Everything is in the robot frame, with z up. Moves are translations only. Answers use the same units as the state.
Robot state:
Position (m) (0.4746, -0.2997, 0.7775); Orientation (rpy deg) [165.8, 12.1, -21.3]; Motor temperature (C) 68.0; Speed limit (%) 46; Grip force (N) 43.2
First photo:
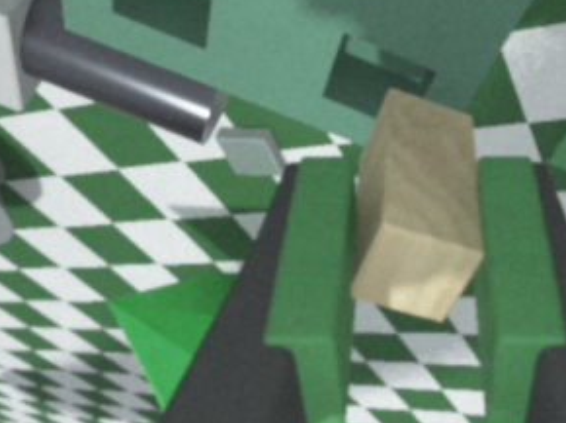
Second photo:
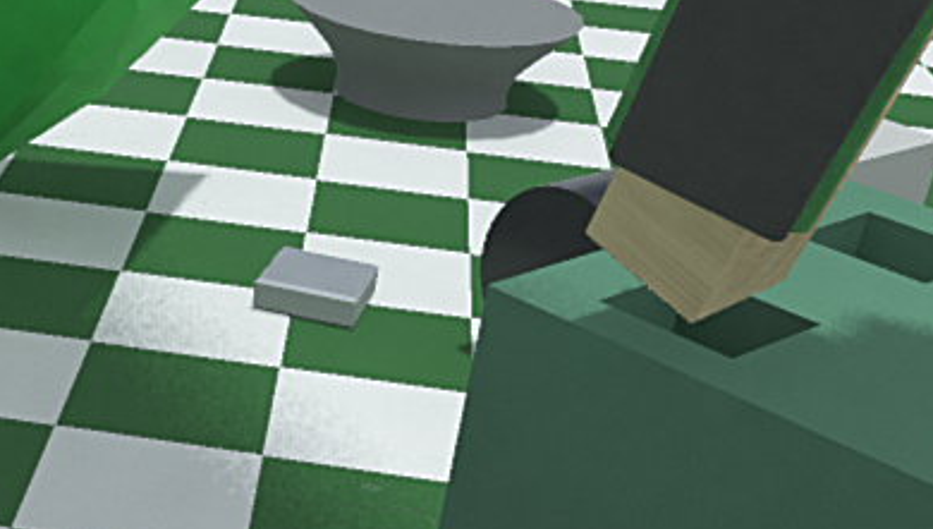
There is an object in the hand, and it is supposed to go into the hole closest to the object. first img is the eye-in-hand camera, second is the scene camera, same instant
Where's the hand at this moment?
(0.4746, -0.2997, 0.7775)

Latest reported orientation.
[165.8, 12.1, -21.3]

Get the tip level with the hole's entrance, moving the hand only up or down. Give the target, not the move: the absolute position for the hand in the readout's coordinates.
(0.4746, -0.2997, 0.7694)

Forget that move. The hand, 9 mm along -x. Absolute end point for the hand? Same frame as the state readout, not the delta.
(0.4656, -0.2997, 0.7775)
